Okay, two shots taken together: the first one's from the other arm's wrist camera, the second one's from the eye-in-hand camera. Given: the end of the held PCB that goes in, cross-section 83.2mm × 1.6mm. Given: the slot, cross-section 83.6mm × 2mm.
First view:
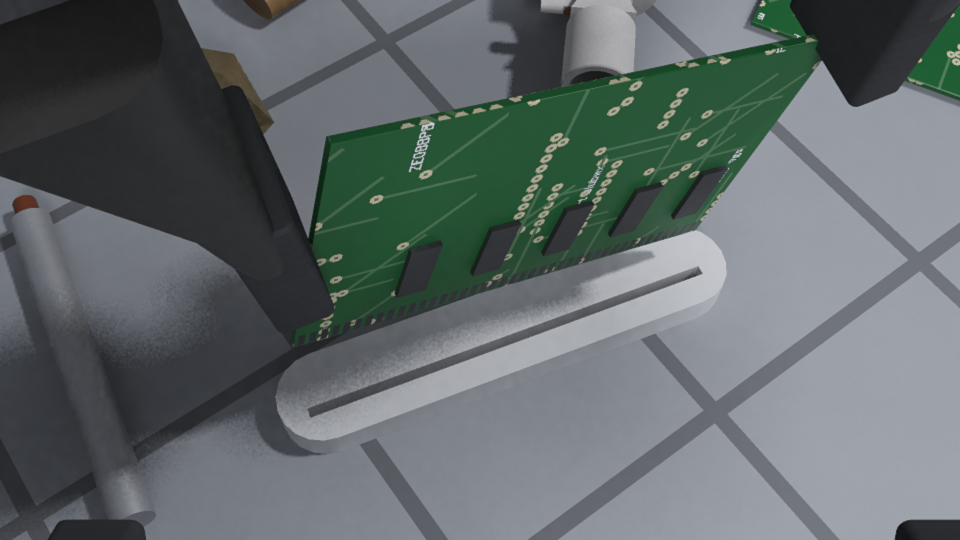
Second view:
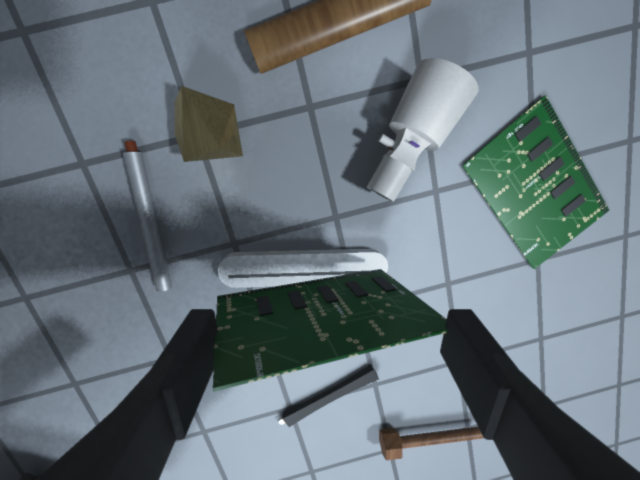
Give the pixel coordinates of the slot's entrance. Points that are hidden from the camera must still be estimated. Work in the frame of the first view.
(512, 338)
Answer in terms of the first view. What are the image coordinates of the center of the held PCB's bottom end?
(509, 280)
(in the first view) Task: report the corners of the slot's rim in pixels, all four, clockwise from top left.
(314, 405), (691, 268), (696, 276), (318, 414)
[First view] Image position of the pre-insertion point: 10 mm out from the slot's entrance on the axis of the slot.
(514, 315)
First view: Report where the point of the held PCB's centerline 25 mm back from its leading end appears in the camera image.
(548, 204)
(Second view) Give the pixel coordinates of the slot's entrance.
(304, 274)
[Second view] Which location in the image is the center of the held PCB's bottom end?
(305, 282)
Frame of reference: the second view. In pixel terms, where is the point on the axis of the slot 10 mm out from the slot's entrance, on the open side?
(305, 281)
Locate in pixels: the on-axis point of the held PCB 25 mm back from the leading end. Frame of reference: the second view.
(321, 307)
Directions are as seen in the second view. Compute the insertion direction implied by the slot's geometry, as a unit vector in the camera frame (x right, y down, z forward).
[-0.09, -0.25, 0.96]
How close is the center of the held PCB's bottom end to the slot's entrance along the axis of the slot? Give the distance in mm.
18.6 mm
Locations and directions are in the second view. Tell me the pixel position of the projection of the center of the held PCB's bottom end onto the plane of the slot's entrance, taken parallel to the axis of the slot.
(304, 269)
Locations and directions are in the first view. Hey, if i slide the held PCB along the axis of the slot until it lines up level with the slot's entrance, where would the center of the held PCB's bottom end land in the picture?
(506, 326)
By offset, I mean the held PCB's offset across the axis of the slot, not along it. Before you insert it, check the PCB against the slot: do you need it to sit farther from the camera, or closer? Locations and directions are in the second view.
Farther
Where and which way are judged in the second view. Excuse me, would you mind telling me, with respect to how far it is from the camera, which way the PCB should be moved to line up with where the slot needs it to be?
Farther from the camera
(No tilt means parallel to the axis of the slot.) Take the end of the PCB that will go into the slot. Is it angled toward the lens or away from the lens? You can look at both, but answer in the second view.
Toward the lens
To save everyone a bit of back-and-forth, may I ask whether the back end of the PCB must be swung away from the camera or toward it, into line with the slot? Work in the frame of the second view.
Toward
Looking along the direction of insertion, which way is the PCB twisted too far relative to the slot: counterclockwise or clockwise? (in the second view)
counterclockwise
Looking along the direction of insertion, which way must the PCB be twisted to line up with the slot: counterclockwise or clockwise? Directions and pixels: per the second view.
clockwise
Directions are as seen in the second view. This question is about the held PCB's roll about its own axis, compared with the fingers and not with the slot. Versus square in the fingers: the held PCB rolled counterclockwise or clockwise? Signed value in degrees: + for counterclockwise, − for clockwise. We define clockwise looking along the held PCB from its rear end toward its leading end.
2
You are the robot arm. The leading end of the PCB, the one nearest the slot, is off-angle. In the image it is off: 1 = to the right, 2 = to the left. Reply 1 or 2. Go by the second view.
2
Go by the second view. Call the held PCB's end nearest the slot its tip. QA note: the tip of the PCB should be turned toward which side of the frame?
Right
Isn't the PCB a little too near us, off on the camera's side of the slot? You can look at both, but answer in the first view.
No
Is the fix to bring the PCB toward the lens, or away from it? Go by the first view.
Toward the lens, 2.5 mm.
